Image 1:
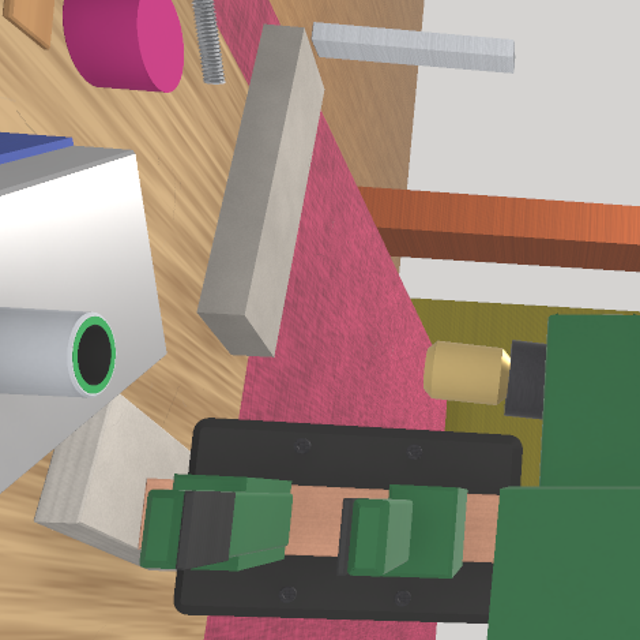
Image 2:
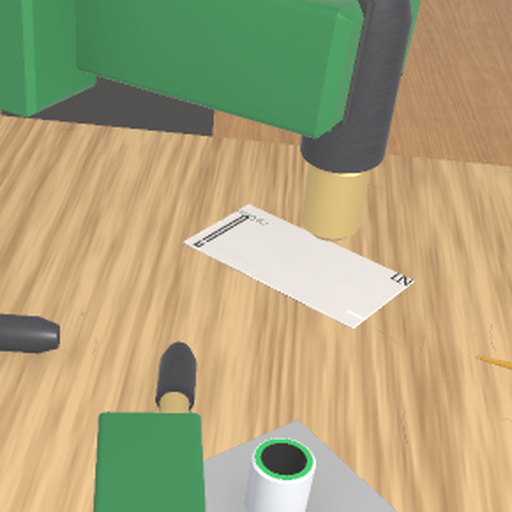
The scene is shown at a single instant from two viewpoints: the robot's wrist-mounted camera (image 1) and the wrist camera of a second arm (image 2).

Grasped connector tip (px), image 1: (426, 368)
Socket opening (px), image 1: (94, 355)
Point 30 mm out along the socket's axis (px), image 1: (281, 364)
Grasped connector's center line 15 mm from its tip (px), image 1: (514, 378)
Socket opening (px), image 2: (283, 458)
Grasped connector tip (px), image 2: (329, 228)
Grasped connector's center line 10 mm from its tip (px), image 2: (338, 174)
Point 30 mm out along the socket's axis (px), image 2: (305, 346)
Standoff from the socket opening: 54.0 mm
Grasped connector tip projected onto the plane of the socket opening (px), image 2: (285, 456)
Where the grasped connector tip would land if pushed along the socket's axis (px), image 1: (92, 351)
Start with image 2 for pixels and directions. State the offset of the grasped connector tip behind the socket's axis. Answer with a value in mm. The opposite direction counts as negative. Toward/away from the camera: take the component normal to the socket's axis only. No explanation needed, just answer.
+0.9
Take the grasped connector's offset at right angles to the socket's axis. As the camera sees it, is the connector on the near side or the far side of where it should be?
the far side
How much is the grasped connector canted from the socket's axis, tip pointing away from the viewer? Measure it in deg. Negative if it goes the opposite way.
+5
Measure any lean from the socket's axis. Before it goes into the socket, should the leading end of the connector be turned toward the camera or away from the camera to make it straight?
toward
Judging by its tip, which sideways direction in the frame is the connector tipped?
Right
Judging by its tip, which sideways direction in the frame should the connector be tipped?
Left
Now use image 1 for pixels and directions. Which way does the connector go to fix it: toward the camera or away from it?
Away from the camera, 0.7 mm.
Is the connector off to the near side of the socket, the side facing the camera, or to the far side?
near
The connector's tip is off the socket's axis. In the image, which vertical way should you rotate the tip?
Down
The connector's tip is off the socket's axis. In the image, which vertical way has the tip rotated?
Up
